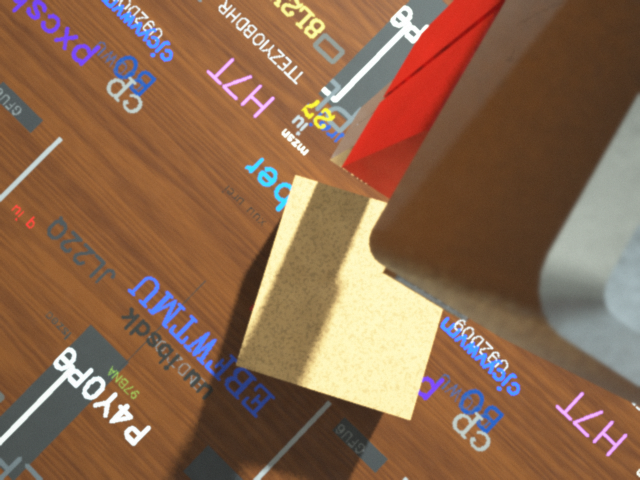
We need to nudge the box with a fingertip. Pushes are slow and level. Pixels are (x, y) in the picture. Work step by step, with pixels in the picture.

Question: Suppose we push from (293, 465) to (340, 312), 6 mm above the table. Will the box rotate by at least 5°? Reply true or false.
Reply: Center of mass: (349, 292)
The line of the push goes through the center of mass.
That leaves almost no lever to turn it.
Answer: false
